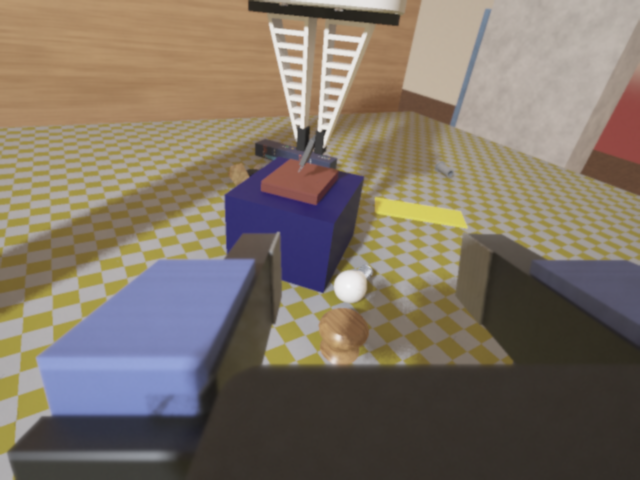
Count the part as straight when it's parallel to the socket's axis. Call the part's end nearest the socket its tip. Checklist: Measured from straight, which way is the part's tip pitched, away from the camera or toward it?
The tip is pitched 15° away from the camera.
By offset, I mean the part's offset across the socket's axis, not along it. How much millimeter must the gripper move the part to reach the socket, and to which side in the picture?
15.3 mm to the right
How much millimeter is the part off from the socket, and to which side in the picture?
15.3 mm to the left
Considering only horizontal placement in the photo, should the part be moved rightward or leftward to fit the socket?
It should be moved rightward.
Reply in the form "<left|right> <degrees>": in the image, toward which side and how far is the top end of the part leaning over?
right 16
